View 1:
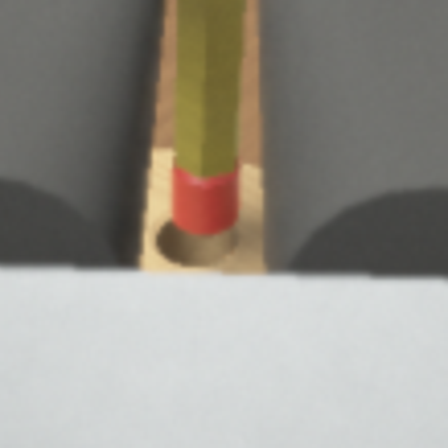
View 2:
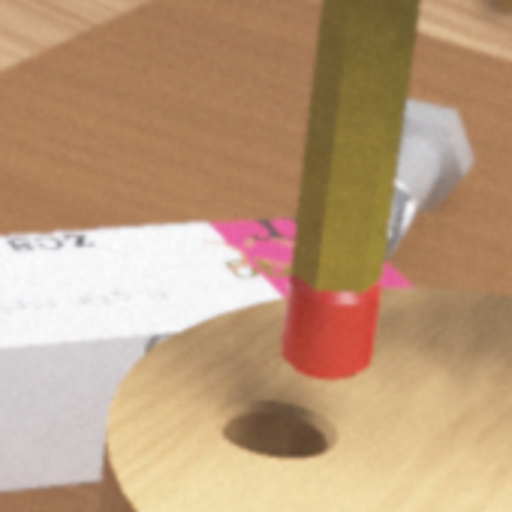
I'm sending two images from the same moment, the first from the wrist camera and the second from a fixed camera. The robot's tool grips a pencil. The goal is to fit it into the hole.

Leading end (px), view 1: (204, 217)
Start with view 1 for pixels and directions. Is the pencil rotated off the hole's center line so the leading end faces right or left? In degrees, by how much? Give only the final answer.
0 degrees
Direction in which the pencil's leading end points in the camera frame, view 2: [-0.10, 0.83, 0.55]
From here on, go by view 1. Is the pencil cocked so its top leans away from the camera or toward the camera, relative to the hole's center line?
Away
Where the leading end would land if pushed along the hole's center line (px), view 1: (203, 257)
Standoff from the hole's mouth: 6.8 mm
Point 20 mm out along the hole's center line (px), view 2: (305, 245)
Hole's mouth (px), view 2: (276, 429)
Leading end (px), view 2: (324, 363)
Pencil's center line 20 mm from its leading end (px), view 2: (349, 176)
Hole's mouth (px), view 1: (194, 234)
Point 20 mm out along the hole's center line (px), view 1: (198, 117)
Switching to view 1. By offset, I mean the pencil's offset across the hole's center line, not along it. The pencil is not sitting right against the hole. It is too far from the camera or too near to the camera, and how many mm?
Too near to the camera, by 4.2 mm.
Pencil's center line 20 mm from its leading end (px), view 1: (209, 91)
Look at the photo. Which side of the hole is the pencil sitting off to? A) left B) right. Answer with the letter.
B
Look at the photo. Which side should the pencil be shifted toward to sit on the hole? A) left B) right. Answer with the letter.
A
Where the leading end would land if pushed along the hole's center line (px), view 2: (314, 424)
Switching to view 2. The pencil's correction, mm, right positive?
-3.7 mm
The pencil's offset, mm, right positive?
3.7 mm
